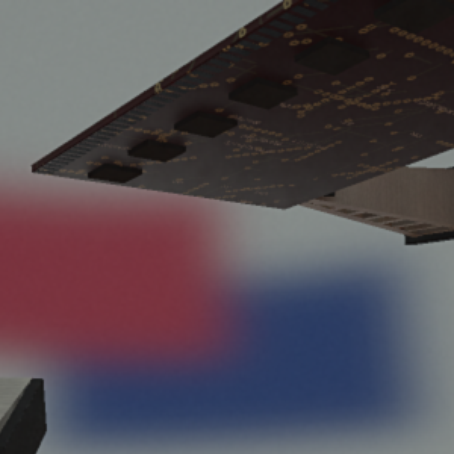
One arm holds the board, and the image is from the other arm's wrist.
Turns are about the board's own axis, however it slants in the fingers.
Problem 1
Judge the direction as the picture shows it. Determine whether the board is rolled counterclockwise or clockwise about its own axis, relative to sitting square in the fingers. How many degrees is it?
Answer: Counterclockwise, 6 degrees

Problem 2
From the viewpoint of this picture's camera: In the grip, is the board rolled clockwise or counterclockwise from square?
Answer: Counterclockwise
